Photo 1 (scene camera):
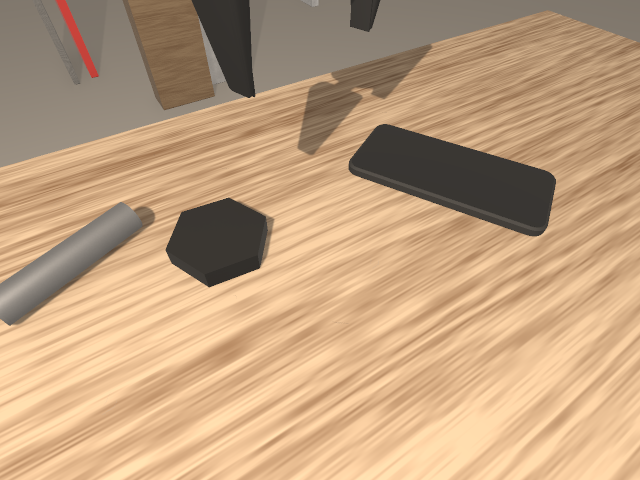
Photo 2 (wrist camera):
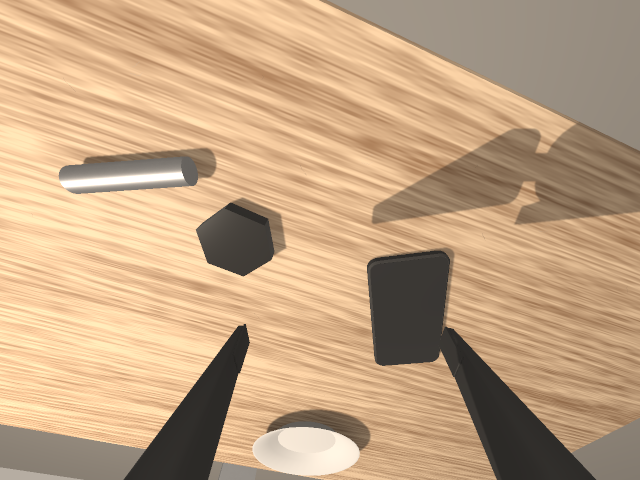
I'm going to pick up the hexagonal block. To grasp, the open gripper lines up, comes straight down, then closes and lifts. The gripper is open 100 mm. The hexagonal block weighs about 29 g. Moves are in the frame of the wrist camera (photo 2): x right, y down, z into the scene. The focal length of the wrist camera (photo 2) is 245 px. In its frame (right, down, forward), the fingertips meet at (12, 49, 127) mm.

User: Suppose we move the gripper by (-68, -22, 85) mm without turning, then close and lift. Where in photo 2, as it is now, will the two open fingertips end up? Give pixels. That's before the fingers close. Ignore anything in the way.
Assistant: (198, 270) and (313, 271)

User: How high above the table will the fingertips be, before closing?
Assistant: 8 mm

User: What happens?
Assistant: It slips out as the fingers close.

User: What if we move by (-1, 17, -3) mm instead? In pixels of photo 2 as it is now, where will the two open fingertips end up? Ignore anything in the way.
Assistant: (243, 367) and (441, 371)

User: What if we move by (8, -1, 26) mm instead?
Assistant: (273, 315) and (433, 317)
